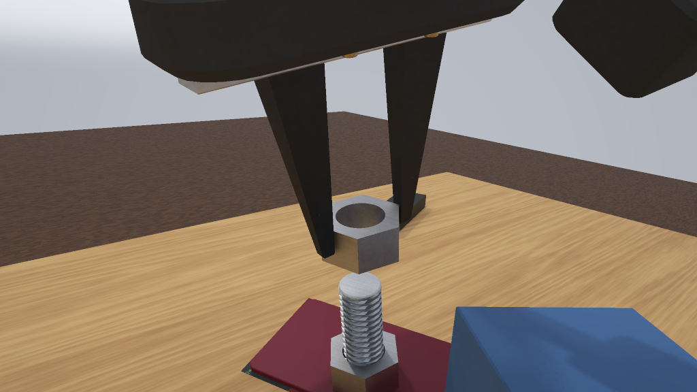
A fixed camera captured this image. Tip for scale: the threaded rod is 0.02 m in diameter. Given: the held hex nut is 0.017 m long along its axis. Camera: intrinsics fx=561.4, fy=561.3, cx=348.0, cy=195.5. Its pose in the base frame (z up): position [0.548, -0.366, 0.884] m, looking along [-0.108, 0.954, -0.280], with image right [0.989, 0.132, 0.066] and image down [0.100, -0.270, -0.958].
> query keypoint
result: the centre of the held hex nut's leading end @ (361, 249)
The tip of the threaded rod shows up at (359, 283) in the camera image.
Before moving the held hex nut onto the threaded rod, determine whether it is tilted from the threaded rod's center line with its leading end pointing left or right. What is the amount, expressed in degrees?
1° left
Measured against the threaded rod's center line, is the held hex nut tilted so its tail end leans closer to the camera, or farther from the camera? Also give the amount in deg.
1° farther
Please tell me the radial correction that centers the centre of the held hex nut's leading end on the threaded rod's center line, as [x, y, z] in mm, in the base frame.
[-2.0, 1.9, 0.3]
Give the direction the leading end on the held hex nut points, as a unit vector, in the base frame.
[0.08, 0.22, -0.97]
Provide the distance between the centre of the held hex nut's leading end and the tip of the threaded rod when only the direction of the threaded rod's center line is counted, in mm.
20.2
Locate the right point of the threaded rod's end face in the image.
(379, 282)
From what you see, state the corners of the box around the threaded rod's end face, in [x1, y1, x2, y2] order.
[339, 271, 379, 296]
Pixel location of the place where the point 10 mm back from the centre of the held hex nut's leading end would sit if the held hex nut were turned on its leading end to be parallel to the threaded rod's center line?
(360, 229)
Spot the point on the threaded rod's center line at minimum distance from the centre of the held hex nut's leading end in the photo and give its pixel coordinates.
(357, 246)
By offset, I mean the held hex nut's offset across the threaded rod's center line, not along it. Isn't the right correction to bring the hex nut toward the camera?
No
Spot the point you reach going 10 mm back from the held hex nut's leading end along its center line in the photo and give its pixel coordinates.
(360, 229)
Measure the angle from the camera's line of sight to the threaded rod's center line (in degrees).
52
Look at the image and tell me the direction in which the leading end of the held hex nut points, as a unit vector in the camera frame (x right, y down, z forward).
[0.04, 0.88, 0.47]
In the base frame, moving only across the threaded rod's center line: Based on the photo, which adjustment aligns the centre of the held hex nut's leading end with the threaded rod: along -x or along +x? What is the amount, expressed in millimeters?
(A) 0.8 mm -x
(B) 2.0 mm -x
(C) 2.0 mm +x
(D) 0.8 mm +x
B
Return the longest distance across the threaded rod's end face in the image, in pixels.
40
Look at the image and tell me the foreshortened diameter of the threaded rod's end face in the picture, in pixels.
25
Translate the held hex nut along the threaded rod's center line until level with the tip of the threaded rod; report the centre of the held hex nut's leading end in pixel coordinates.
(363, 286)
